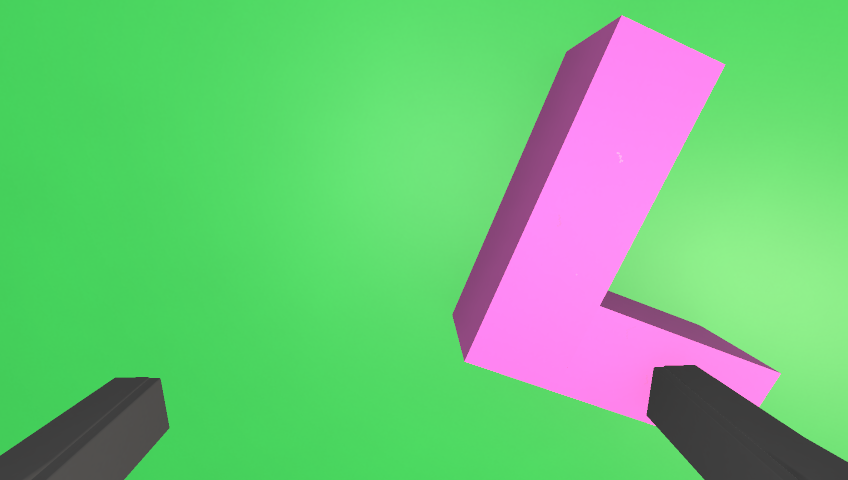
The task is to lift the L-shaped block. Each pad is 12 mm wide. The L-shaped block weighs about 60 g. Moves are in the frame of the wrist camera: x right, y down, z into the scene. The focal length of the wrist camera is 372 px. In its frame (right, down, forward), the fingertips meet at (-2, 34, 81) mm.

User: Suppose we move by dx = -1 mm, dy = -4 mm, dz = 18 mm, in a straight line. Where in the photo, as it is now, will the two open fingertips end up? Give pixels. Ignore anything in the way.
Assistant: (211, 356) and (606, 348)

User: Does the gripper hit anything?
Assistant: Yes.
